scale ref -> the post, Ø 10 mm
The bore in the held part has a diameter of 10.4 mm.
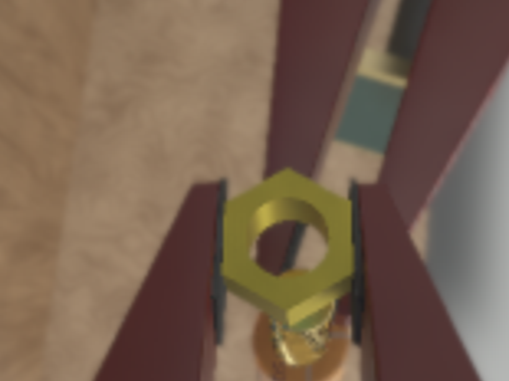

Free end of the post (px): (301, 299)
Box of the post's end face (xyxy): [269, 267, 334, 332]
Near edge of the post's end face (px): (301, 332)
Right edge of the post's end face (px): (334, 299)
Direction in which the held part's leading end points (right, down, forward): [0.02, 0.48, 0.88]
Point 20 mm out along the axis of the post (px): (302, 256)
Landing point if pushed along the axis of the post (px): (289, 287)
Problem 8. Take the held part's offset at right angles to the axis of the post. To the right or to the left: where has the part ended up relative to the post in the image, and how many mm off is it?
To the left, 1.8 mm
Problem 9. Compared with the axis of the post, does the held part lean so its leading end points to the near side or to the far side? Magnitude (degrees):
0.4 degrees to the far side
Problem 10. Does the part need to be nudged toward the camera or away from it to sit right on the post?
Toward it
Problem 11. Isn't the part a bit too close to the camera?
No
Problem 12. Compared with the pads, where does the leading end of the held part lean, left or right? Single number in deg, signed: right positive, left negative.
1.5
